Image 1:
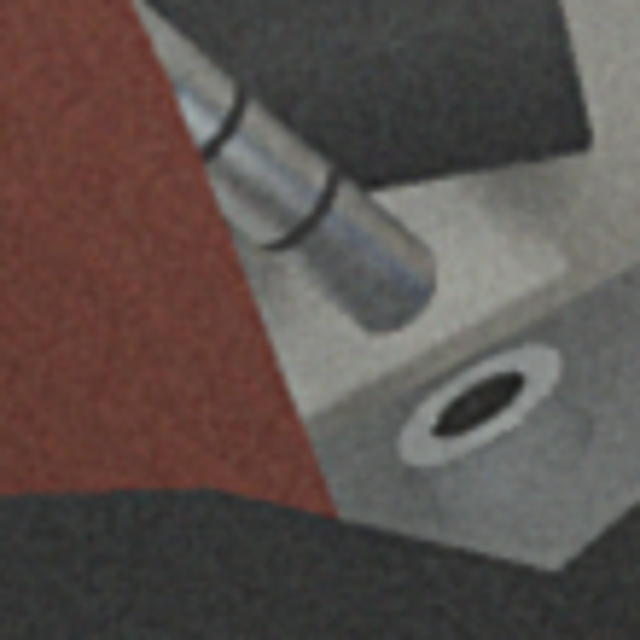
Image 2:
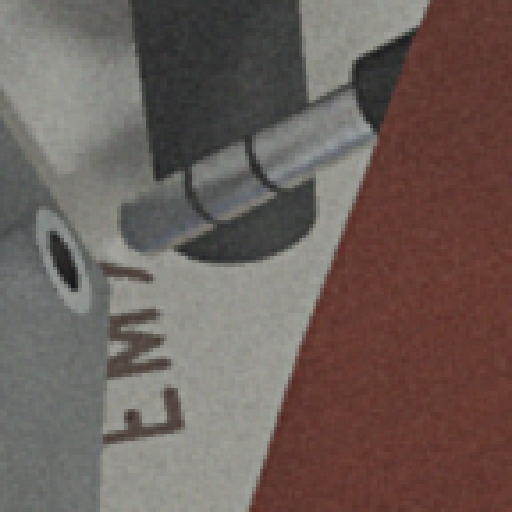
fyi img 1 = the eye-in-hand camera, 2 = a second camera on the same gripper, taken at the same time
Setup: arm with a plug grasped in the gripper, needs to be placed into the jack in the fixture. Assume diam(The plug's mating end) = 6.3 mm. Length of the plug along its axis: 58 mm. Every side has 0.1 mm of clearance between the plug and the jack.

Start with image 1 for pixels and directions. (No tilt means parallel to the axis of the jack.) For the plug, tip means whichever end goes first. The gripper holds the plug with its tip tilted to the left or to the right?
The tip is tilted to the right.
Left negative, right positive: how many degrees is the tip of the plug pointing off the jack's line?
15°
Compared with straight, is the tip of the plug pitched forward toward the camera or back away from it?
The tip is pitched back away from the camera.
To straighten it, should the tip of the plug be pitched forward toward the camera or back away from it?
The tip should be pitched forward toward the camera.
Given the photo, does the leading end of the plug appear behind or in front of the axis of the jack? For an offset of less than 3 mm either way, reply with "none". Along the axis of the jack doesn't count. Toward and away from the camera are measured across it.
none
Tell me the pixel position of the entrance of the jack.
[478, 405]
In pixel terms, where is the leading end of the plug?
[409, 299]
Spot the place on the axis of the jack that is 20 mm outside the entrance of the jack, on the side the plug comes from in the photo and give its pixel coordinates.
[289, 122]
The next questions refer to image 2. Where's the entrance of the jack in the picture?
[63, 261]
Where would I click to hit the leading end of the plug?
[133, 231]
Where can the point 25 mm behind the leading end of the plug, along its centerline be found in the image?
[338, 125]
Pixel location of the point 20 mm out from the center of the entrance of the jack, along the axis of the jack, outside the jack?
[251, 180]
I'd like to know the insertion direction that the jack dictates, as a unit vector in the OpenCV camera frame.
[-0.92, 0.39, -0.03]
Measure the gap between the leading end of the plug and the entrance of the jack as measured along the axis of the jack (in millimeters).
7.4 mm
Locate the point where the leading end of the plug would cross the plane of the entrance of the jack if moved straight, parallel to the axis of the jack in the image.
[63, 261]
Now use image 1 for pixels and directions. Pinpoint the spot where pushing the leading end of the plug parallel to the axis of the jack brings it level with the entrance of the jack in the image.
[479, 404]
